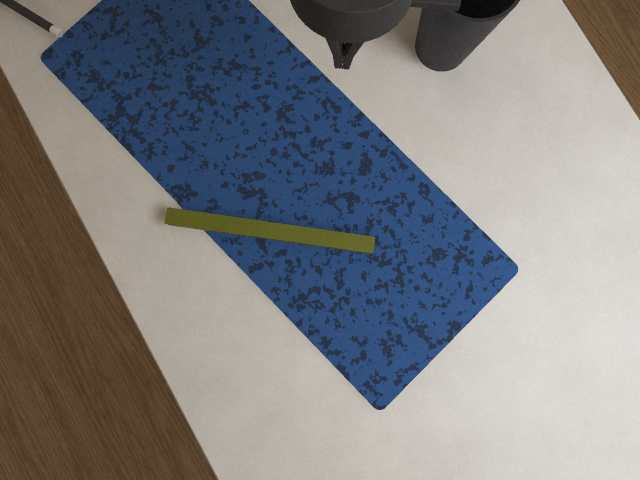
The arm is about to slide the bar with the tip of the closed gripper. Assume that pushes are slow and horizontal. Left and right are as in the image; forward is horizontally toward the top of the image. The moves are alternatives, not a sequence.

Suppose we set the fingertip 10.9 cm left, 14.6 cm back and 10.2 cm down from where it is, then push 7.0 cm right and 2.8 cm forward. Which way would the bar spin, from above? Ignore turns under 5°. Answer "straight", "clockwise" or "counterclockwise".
straight

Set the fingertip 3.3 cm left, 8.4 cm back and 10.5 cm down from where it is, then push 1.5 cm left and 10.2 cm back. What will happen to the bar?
It slides, and turns clockwise by about 35° (seen from above).

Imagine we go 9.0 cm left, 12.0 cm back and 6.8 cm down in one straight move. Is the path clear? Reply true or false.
true

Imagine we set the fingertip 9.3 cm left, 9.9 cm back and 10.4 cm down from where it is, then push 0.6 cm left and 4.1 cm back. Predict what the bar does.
It slides, and turns counterclockwise by about 20° (seen from above).

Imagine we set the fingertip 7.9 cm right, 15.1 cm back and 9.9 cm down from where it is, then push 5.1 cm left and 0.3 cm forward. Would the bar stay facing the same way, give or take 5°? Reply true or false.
true
